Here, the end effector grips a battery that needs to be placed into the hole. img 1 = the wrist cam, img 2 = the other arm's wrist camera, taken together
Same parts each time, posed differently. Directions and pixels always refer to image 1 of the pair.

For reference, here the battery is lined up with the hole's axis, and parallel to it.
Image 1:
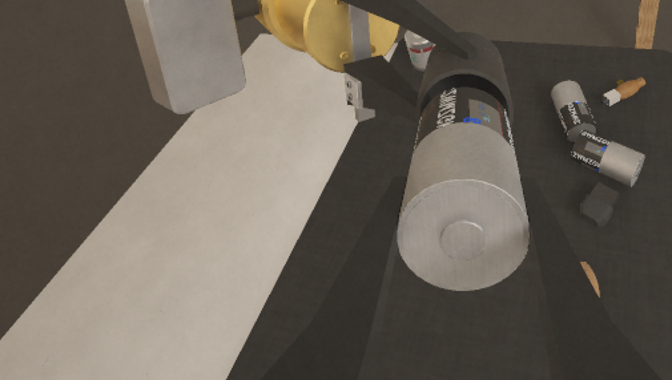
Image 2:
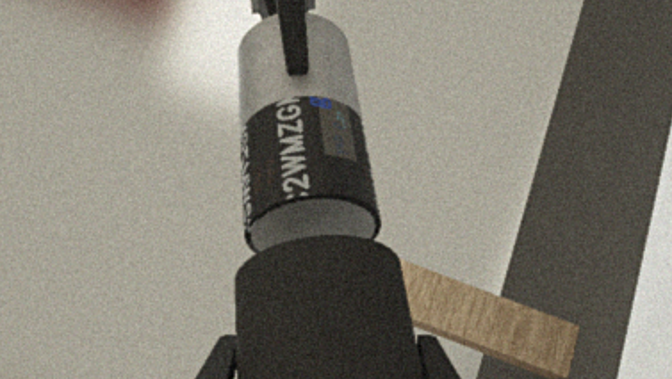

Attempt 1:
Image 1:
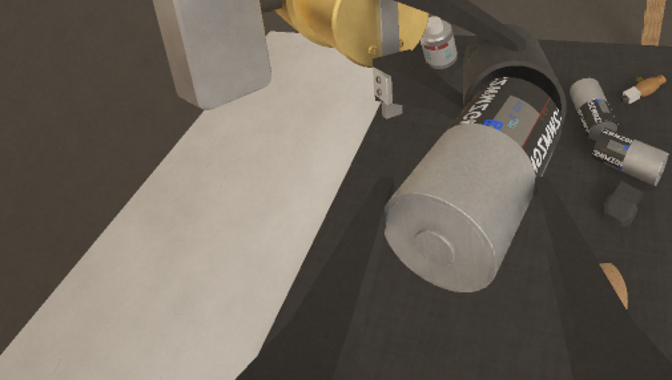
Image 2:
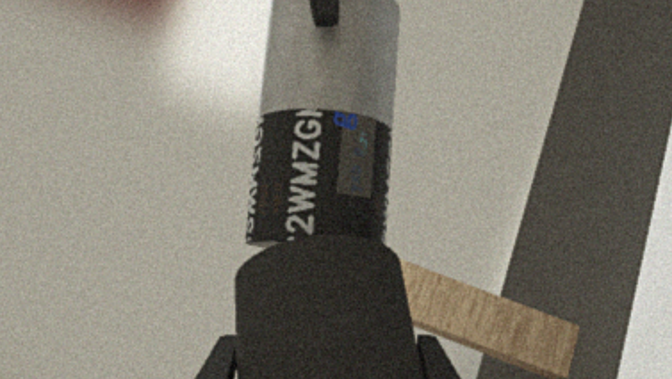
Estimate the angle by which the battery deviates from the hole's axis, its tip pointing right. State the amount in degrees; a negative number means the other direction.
27
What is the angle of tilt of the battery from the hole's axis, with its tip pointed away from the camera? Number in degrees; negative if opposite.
-4
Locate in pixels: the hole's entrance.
[514, 109]

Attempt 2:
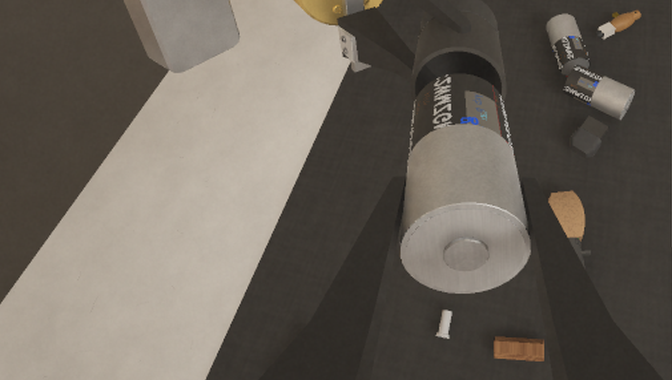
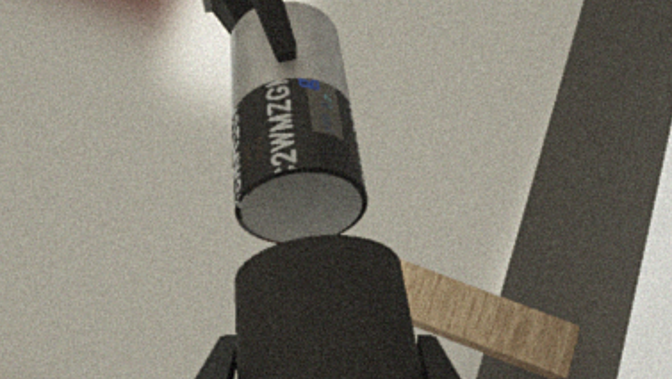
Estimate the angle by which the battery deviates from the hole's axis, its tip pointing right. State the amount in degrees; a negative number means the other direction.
-2
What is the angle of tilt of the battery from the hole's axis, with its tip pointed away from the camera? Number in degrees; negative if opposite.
0
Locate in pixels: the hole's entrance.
[458, 89]

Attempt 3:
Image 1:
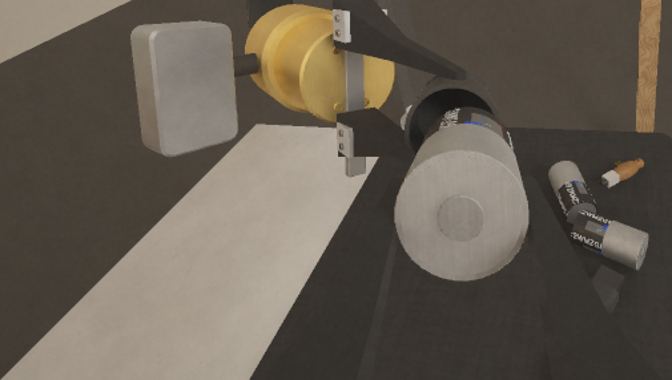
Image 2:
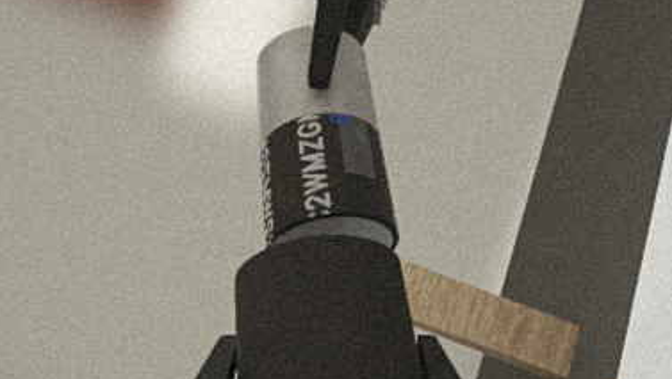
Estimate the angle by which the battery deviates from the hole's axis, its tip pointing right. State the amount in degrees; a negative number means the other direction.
2
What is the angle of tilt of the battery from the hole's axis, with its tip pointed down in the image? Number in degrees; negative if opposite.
0
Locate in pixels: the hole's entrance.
[453, 131]

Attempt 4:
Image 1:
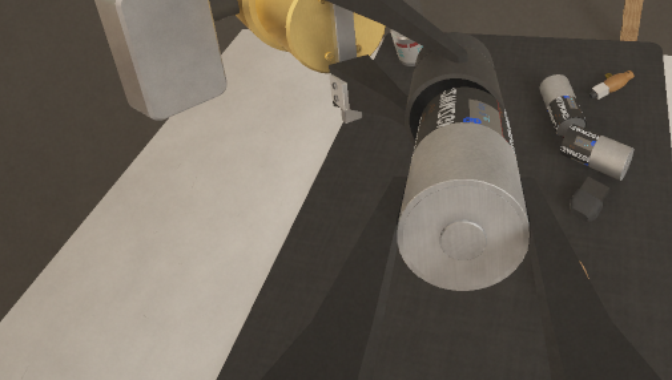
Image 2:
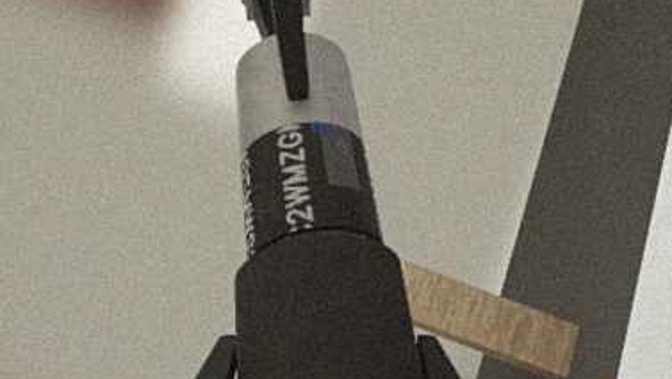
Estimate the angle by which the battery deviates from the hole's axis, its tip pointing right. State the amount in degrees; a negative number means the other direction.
2
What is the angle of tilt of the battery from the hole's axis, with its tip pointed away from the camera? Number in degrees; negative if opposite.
1
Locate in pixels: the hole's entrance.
[455, 121]
